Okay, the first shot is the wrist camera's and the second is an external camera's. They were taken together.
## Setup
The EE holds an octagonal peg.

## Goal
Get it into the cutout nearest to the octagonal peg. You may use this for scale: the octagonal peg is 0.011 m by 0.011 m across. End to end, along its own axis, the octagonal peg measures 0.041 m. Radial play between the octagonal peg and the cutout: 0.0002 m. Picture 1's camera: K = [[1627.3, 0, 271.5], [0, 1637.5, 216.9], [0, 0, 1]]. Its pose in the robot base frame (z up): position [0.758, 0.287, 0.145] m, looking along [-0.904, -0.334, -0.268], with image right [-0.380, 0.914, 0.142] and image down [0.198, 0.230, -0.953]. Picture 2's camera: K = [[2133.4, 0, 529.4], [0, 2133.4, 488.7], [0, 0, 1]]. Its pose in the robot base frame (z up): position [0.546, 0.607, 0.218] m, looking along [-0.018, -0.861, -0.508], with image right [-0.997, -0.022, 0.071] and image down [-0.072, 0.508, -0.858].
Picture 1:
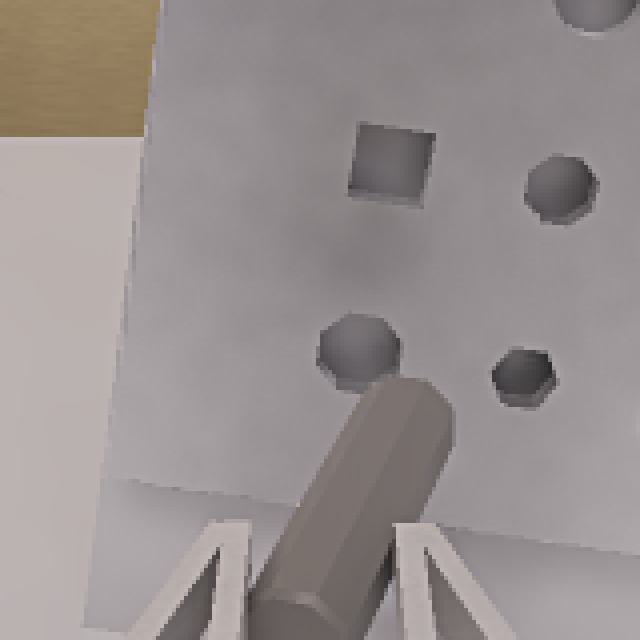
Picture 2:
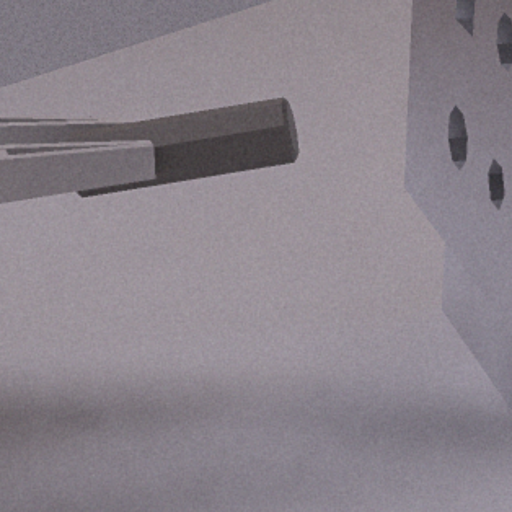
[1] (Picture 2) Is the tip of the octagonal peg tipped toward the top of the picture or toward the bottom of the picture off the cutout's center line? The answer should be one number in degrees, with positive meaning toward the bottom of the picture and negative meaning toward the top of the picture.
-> -6
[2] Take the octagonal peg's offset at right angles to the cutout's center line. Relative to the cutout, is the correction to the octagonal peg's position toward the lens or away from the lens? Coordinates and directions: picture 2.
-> Away from the lens
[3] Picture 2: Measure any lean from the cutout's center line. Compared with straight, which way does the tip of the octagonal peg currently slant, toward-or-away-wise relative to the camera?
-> Toward the camera
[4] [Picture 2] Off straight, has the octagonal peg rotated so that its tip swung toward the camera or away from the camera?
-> Toward the camera
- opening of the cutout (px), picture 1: [359, 354]
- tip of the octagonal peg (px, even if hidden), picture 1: [409, 415]
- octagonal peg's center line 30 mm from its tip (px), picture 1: [328, 573]
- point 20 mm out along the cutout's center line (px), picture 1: [363, 410]
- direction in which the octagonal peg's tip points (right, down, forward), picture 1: [0.34, -0.42, 0.84]
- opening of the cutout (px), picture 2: [457, 137]
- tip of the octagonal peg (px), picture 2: [293, 129]
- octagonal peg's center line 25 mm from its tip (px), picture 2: [157, 151]
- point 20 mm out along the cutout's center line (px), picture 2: [354, 144]
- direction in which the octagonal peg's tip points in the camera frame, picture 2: [0.99, -0.16, -0.04]
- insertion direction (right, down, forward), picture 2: [0.94, -0.11, 0.32]
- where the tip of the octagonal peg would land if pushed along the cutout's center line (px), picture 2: [466, 119]
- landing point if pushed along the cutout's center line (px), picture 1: [397, 321]
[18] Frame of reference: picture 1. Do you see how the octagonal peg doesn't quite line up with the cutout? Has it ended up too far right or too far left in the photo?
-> It's ended up too far right.
